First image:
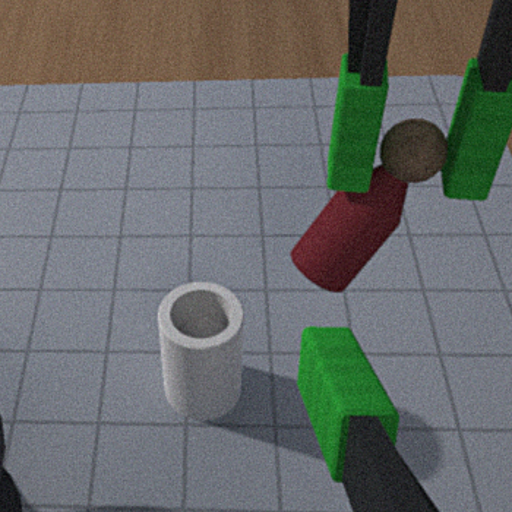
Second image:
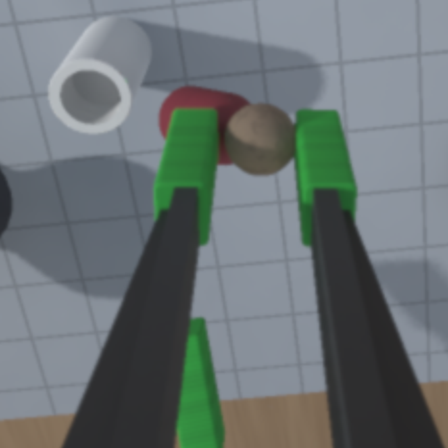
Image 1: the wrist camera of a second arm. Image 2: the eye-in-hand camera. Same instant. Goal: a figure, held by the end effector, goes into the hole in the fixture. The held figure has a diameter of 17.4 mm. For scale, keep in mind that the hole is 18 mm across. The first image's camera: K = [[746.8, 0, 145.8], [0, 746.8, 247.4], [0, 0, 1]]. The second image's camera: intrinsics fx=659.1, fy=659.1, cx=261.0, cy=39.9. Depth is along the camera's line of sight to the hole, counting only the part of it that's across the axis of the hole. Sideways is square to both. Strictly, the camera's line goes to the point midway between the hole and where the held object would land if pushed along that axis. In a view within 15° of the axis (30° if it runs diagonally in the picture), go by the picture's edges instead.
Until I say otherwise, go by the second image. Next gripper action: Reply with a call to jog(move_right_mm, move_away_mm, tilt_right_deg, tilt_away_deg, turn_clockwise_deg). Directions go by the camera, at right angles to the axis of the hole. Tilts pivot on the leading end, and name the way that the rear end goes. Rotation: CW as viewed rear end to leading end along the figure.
jog(-27.4, 14.7, -20, 29, 0)
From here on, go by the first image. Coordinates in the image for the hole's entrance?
(200, 313)
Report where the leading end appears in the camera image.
(316, 271)
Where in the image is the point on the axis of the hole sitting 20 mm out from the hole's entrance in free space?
(199, 267)
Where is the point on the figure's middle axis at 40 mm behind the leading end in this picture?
(413, 150)
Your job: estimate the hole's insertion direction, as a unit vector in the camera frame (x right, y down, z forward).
[0.07, 0.69, 0.72]
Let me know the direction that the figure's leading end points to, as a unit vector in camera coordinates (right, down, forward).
[-0.47, 0.74, 0.48]
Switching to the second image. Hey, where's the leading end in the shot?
(188, 117)
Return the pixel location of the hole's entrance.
(90, 97)
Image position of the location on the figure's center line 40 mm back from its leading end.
(261, 139)
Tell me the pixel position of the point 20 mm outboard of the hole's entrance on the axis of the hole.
(72, 130)
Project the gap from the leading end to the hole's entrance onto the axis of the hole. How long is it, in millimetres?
18.8 mm
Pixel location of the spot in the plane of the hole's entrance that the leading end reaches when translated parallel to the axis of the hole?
(194, 87)
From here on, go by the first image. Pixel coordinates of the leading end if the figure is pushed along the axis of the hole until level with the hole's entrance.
(310, 315)
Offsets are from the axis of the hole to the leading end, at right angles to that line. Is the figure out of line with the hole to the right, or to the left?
right
